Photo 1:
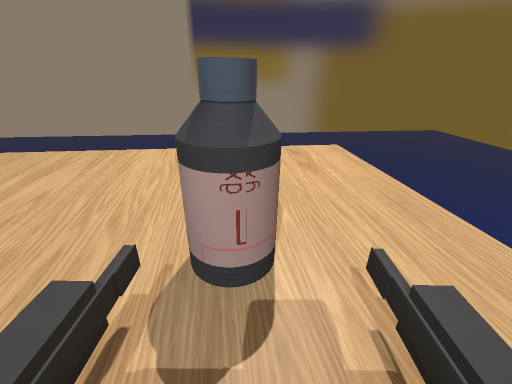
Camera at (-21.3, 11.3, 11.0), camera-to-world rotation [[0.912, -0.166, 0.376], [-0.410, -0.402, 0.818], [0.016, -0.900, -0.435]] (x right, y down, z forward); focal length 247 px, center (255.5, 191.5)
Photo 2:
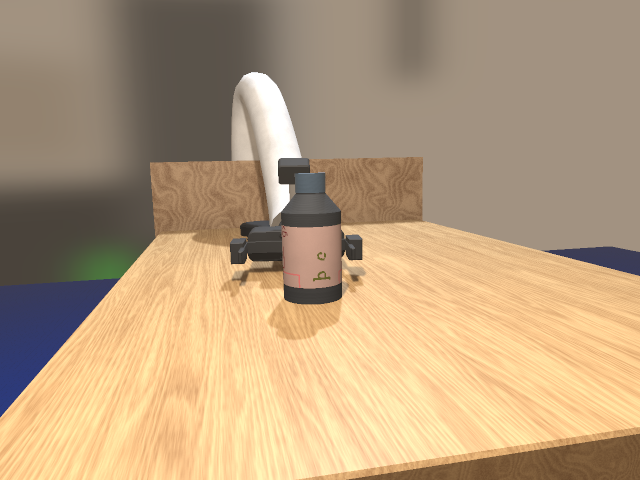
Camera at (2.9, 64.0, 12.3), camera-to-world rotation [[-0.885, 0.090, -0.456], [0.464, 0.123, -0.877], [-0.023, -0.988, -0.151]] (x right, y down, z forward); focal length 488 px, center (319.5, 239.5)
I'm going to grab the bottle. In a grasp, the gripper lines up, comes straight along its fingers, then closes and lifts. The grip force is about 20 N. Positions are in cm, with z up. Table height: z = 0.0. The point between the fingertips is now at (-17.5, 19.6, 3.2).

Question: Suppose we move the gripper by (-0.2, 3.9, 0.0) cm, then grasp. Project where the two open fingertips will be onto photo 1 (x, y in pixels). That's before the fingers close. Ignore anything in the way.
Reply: (133, 216) and (315, 218)

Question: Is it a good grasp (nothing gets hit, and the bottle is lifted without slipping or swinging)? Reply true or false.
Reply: true
